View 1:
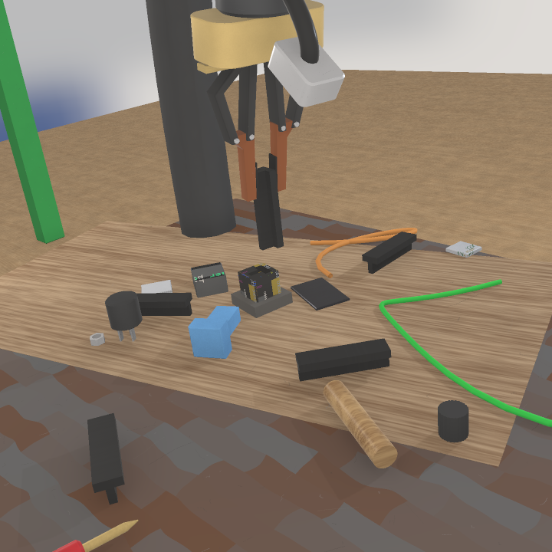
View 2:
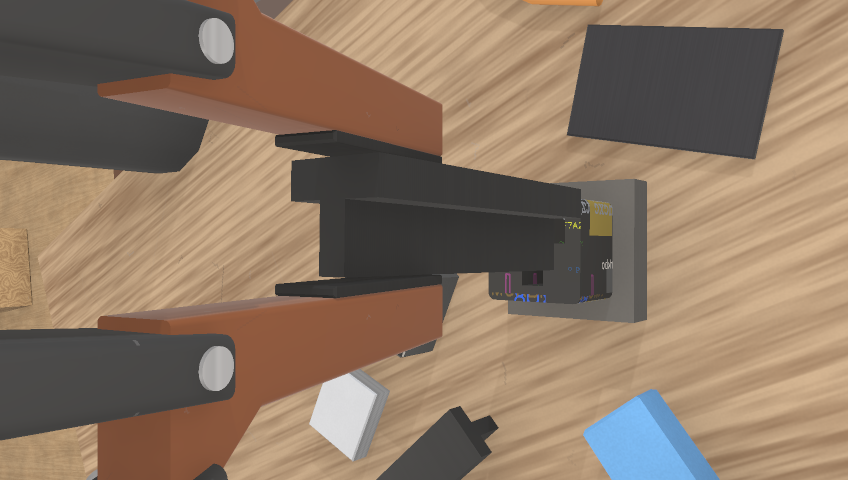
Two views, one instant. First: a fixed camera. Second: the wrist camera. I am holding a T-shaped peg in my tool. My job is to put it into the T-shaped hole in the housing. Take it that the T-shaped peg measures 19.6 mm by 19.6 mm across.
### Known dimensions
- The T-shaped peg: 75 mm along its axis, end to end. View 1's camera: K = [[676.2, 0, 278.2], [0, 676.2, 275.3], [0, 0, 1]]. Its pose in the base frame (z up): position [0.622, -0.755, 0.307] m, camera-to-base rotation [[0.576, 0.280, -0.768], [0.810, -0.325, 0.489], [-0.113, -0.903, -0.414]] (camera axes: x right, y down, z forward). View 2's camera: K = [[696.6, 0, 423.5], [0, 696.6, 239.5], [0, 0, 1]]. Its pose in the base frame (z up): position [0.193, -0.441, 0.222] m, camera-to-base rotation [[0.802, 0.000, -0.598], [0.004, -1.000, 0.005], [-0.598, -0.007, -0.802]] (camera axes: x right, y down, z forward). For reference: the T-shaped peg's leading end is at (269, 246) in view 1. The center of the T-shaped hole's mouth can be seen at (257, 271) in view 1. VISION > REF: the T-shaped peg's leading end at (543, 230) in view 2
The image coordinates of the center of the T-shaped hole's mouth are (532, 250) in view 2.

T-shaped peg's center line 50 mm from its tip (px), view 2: (423, 222)
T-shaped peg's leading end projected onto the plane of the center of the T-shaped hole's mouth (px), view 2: (592, 232)
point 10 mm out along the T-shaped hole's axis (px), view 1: (256, 262)
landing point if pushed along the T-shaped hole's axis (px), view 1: (273, 274)

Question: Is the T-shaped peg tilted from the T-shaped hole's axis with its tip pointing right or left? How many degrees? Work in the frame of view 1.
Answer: left, 1°

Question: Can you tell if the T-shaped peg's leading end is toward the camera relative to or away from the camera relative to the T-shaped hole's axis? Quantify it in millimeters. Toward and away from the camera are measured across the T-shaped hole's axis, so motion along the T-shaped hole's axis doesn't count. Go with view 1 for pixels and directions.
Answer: toward, 13 mm

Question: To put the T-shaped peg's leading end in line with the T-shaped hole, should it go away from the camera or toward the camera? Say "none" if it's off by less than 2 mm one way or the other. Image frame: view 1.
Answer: away

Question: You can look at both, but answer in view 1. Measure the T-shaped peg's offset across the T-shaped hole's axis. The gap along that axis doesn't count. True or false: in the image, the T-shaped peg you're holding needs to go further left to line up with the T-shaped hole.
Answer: True

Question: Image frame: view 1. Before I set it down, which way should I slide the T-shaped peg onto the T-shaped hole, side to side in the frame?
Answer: Left
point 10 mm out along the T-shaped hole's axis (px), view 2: (515, 250)
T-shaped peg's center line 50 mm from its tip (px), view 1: (263, 196)

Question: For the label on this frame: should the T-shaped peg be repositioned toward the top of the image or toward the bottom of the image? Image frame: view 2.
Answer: Bottom

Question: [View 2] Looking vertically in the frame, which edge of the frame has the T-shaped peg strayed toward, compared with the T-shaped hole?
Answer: The top edge
